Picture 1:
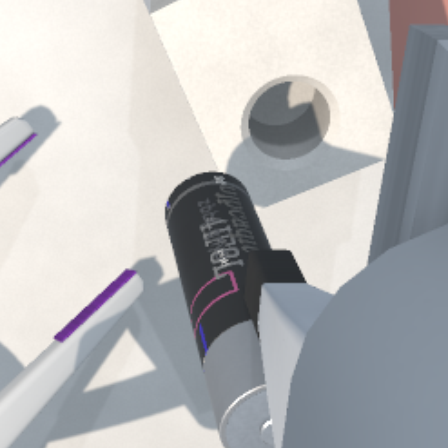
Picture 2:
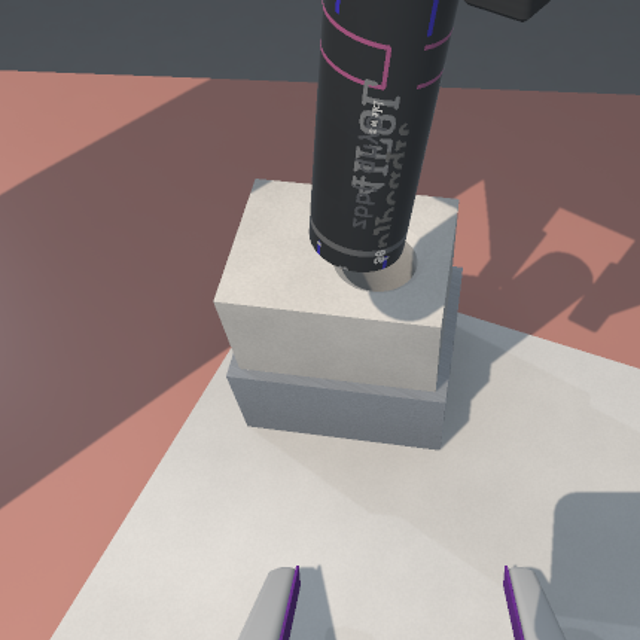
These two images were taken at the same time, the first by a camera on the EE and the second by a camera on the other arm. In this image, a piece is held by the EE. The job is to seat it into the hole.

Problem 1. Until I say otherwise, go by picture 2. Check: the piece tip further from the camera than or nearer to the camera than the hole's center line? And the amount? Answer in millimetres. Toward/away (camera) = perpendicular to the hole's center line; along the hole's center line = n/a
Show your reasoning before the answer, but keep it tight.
Picture 2: leading end at (357,238), hole at (379,256)
Picture 1: leading end at (207,209), hole at (290,124)
Let g be the gap along the axis, d the offset away from picture 2's camera, and s the offset to the right in picture 2
s ≈ -4.5 mm
In picture 2 it looks 3.4 mm out along the axis: 0.68 g + 0.73 d + 0.01 s = 3.4
In picture 1 it looks -21.8 mm across the axis (right is positive): 0.98 d + 0.22 s = -21.8
Solving: g = 27.9 mm, d = -21.2 mm
Answer: Nearer, 21.2 mm
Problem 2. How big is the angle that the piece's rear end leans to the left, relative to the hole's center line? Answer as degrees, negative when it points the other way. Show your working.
Leading end at (357,238)
30 mm back along its center line: (378,88)
If it were straight, that would be at (345,92)
The difference has a component of 33.3 px to the right
At about 6.59 px/mm, that's 33.3 / 6.59 = 5.1 mm
Its rear end leans asin(5.1 / 30) = 10° that way, so its leading end points to the left
Answer: -10
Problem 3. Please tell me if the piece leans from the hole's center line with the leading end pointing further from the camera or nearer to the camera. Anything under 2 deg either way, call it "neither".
Nearer
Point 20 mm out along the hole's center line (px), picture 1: (301,155)
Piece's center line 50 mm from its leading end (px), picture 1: (258,362)
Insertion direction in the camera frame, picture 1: [0.07, -0.53, 0.84]
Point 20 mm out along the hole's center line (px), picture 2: (376,190)
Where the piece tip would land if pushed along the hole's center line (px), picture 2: (364,327)
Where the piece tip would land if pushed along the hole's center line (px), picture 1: (202,161)
